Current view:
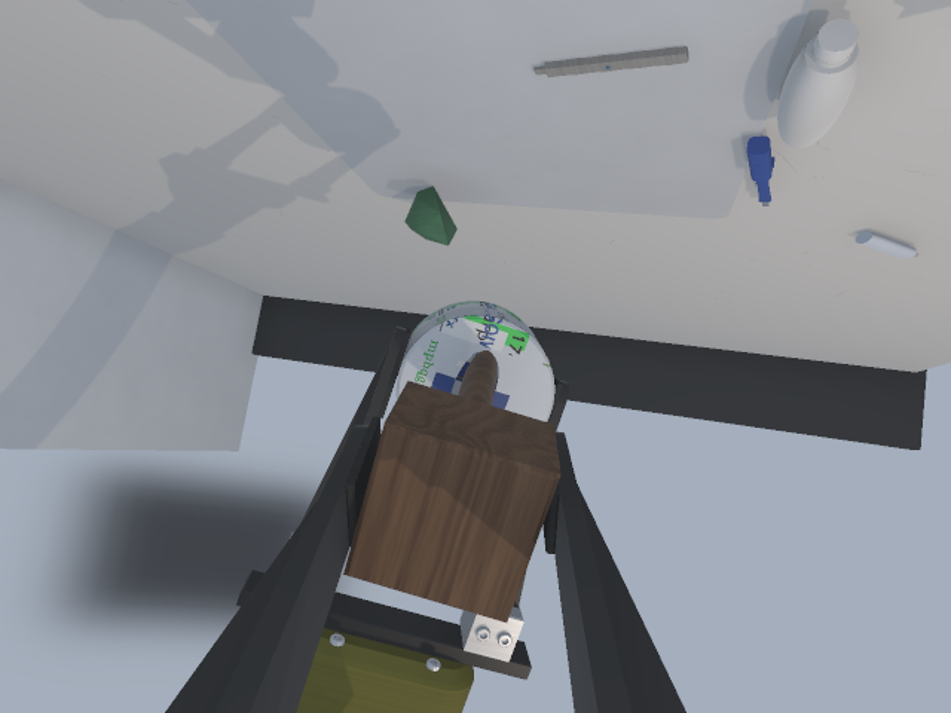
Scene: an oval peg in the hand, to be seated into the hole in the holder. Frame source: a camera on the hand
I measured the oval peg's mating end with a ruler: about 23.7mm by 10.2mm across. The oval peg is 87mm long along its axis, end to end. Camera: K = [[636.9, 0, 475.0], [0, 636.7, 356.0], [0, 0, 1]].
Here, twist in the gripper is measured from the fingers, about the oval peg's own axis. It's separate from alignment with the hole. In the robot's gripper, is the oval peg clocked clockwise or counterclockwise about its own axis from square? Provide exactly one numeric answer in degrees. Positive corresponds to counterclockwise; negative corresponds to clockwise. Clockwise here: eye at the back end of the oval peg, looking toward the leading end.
-15
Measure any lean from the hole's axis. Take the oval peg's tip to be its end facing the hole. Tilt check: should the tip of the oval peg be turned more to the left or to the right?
left
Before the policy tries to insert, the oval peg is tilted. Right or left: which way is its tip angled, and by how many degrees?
Right, 7 degrees
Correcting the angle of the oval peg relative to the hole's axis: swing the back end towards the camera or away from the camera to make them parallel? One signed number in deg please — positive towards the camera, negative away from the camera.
-1
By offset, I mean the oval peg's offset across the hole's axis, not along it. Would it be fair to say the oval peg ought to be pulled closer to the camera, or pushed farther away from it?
pushed
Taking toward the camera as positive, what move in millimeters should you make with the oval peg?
-2 mm
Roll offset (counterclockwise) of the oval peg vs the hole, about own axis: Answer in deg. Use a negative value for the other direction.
+3
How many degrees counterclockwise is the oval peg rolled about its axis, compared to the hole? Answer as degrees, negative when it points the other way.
+3
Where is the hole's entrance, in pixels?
(473, 389)
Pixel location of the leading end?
(477, 385)
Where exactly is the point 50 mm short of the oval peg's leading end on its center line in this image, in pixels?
(464, 448)
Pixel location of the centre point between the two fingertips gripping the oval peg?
(459, 445)
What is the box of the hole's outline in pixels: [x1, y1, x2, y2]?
[449, 350, 498, 427]
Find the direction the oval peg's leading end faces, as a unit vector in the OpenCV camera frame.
[0.07, -0.26, 0.96]
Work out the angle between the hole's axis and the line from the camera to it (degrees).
19°
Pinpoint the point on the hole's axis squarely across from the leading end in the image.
(474, 392)
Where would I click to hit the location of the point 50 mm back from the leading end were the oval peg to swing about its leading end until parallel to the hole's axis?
(489, 450)
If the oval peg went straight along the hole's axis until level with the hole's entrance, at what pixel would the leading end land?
(477, 382)
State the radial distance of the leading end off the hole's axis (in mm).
3 mm
